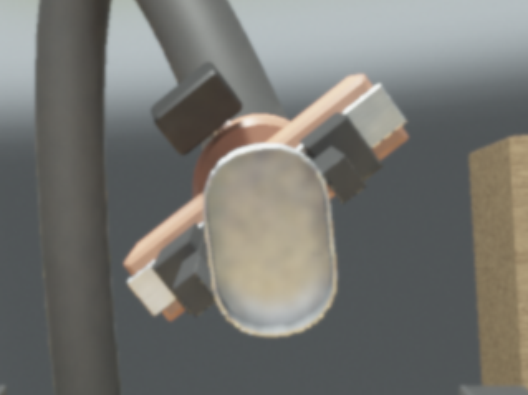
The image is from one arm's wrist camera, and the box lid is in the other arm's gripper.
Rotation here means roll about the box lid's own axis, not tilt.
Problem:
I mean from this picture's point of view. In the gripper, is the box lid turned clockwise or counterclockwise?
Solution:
Clockwise
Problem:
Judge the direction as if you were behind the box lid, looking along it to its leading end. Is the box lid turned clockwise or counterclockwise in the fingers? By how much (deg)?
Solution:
Counterclockwise, 31 deg
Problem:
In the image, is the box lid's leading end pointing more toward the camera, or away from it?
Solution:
Toward
